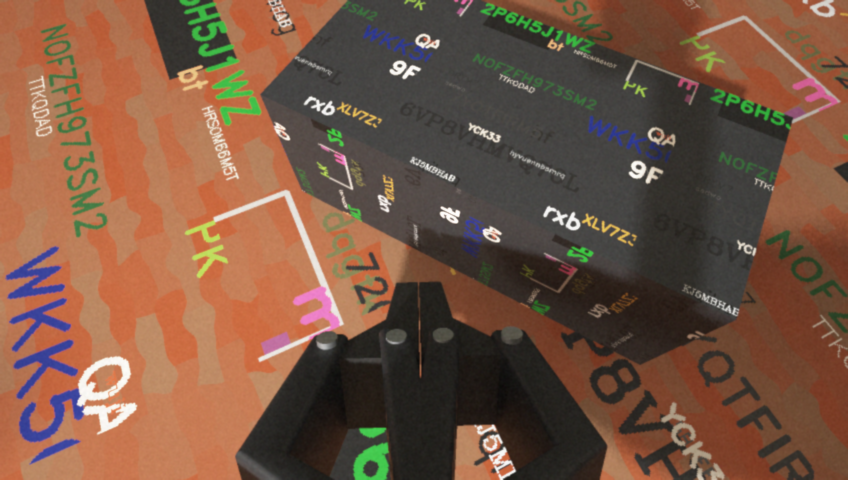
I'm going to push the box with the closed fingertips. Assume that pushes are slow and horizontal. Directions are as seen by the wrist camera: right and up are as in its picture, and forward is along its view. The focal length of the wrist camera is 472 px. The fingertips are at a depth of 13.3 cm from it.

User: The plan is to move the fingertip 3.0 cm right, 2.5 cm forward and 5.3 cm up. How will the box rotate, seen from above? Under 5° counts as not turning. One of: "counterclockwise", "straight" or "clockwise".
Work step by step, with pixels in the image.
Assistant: The push goes from [419, 313] to [509, 145].
In the image, it goes mostly up.
The center of mass is at [508, 159]. Projected to the push's height, it's at [515, 132].
The push's line passes through the center of mass.
Pushing up, through the center of mass, slides it with almost no turn.
Answer: straight

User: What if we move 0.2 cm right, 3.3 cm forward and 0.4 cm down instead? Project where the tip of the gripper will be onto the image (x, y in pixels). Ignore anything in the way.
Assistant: [426, 311]

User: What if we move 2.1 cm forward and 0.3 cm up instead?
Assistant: [419, 295]

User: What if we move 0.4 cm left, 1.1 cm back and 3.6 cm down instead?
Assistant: [404, 457]

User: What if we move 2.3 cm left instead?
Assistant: [337, 313]

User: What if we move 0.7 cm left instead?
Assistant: [393, 313]
